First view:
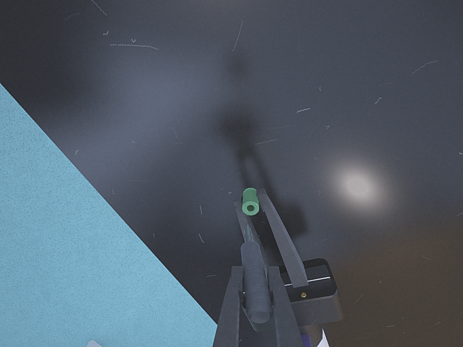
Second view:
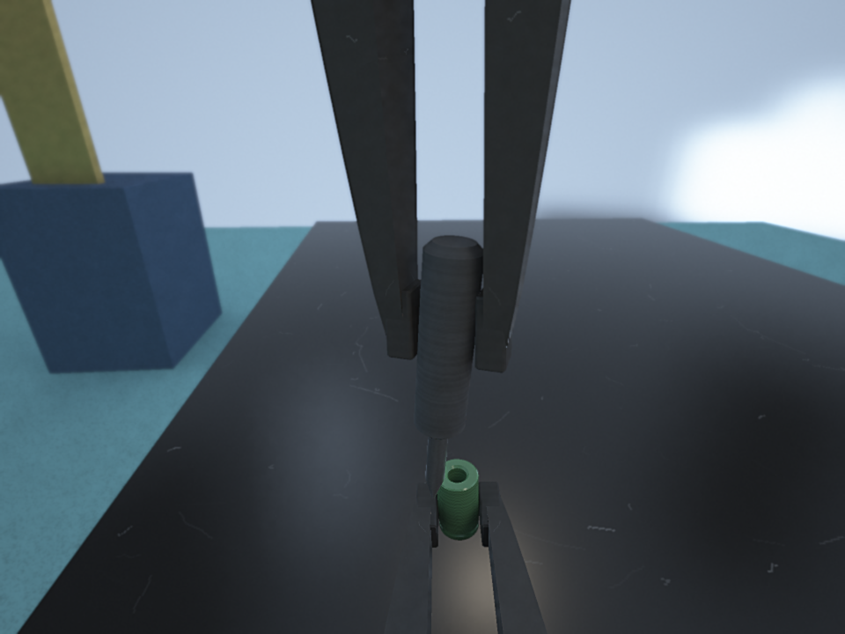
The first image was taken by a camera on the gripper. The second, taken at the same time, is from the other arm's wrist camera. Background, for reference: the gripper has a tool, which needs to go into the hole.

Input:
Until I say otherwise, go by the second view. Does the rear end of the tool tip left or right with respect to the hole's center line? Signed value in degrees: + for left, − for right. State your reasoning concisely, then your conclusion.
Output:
Tip at (433, 497)
50 mm back along its center line: (444, 358)
If it were straight, that would be at (422, 356)
The difference has a component of 22.1 px right
At about 3.9 px/mm, that's 22.1 / 3.9 = 5.7 mm
Its rear end leans asin(5.7 / 50) = 7° that way, so its tip points left
=> -7
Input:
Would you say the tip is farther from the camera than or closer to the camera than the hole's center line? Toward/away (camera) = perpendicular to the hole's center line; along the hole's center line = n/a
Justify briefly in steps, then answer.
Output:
The second view: tip at (433, 497), hole at (456, 473)
The first view: tip at (246, 223), hole at (250, 208)
Let g be the gap along the axis, d the offset away from the second view's camera, and s the offset to the right in the second view
s ≈ -8.0 mm
In the second view it looks -6.8 mm out along the axis: 0.7 g + 0.71 d + 0.03 s = -6.8
In the first view it looks 12.2 mm out along the axis: 0.58 g - 0.76 d - 0.3 s = 12.2
Solving: g = 2.1 mm, d = -11.3 mm
=> closer
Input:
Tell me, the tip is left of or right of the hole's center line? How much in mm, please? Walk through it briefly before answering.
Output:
Tip at (433, 497), hole at (456, 473)
Gap along the axis ≈ 2.1 mm
Pushed straight in, it lands at (433, 502)
Its miss has a component of 25.0 px left
Scale that way ≈ 3.11 px/mm
Offset = 25.0 / 3.11 = 8.0 mm
=> 8.0 mm left
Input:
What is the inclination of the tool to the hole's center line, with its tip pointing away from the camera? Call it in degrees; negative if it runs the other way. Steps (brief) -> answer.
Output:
If it were straight, the tool would be seen about 42° from end-on
It's seen about 41° from end-on
Its rear end leans 42 - 41 = 1° closer to the camera, so its tip points farther from the camera
=> 1
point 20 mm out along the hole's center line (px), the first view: (250, 224)
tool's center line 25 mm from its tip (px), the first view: (249, 243)
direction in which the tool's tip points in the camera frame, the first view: [-0.03, -0.43, 0.90]
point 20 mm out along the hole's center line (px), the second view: (455, 425)
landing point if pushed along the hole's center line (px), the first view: (246, 221)
